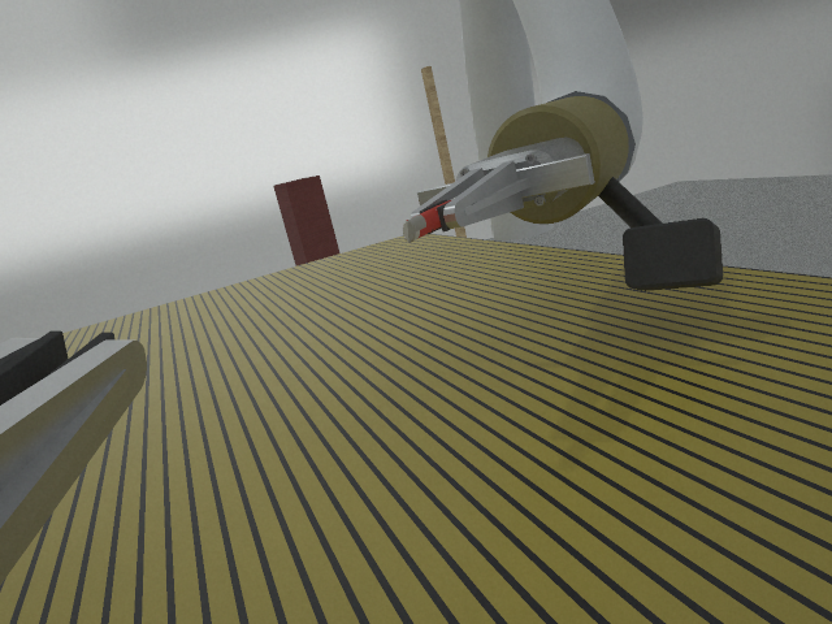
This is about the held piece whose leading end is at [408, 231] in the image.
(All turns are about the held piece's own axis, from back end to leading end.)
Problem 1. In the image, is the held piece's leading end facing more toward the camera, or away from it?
Toward
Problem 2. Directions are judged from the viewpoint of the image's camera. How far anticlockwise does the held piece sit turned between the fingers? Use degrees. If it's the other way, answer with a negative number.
-13
